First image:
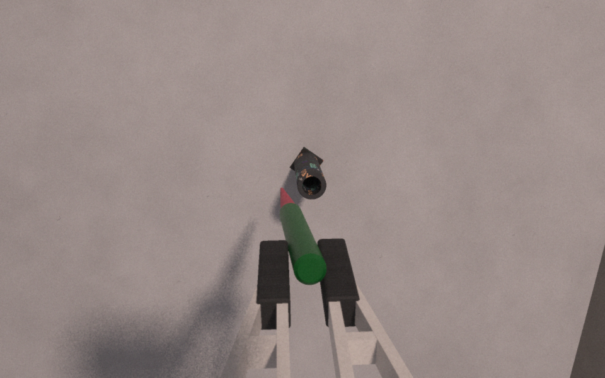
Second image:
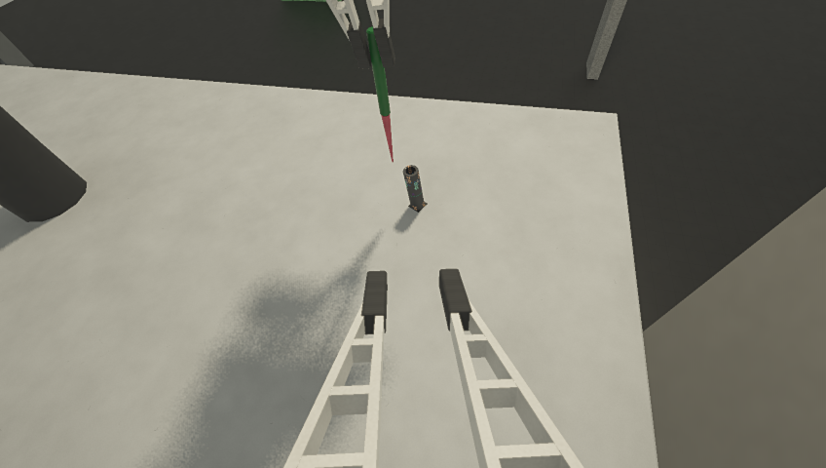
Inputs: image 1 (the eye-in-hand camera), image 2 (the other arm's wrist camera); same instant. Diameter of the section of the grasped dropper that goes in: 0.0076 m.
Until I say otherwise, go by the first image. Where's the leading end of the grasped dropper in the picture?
(281, 189)
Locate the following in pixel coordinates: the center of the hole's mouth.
(311, 185)
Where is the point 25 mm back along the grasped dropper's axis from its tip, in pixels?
(285, 199)
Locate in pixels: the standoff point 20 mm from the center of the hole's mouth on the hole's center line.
(314, 195)
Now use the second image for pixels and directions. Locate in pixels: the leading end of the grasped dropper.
(392, 161)
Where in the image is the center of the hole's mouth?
(410, 170)
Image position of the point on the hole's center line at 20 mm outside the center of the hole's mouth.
(407, 155)
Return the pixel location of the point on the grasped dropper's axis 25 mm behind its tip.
(389, 140)
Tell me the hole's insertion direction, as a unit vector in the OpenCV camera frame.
[0.13, 0.53, 0.84]
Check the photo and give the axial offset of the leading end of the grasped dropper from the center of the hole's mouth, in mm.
11.4 mm
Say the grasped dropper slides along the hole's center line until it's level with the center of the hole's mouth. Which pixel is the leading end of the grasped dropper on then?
(394, 169)
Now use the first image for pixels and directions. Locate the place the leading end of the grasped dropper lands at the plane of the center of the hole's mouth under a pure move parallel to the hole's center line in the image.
(281, 183)
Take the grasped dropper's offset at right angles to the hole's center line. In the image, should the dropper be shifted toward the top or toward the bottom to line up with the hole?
Toward the bottom
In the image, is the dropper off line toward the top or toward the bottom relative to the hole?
Toward the top
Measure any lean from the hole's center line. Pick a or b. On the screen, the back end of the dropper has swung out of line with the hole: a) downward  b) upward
b
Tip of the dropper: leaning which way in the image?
Left
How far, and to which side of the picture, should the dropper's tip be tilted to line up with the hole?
3° to the right
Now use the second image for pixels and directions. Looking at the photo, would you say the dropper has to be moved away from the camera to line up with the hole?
No
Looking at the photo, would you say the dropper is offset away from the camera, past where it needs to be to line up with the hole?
Yes
